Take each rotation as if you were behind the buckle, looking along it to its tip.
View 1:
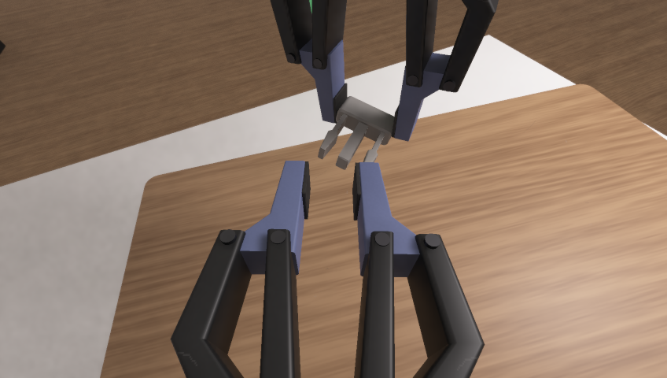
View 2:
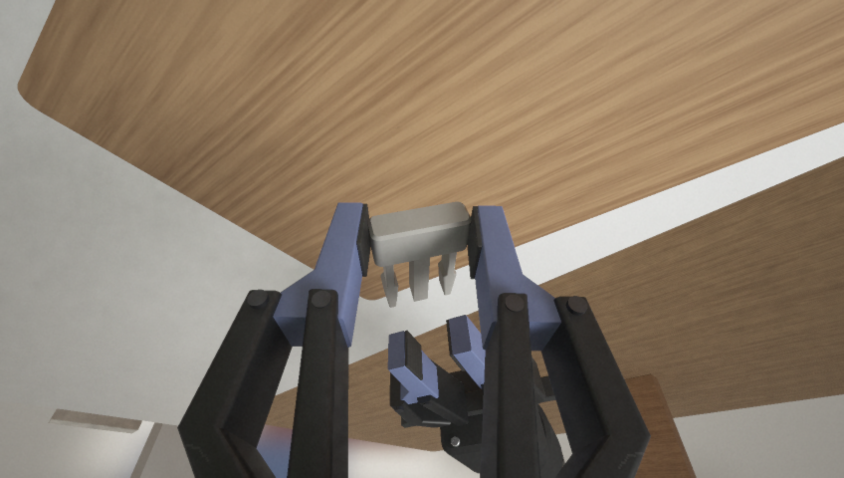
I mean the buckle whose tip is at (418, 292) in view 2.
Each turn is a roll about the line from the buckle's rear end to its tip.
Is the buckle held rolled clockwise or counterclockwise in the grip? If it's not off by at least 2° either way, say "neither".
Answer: Counterclockwise
